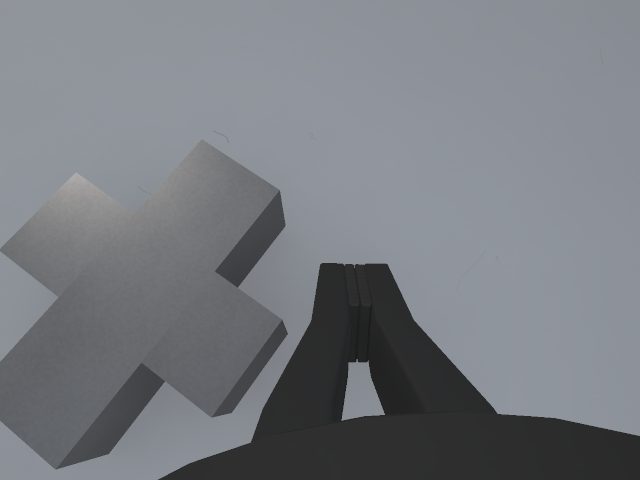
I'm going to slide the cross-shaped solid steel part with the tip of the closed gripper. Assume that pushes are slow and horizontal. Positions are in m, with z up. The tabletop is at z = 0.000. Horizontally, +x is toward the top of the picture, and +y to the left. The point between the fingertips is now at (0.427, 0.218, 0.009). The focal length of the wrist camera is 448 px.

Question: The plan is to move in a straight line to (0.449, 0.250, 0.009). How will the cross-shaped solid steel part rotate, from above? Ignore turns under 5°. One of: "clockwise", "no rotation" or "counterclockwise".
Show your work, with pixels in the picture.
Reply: The push goes from (352, 291) to (230, 211).
In the picture, it goes mostly left.
The center of mass is at (155, 295). Projected to the push's height, it's at (159, 297).
The push's line passes above the center of mass.
Pushing left, above the center of mass, turns it counterclockwise.
Answer: counterclockwise
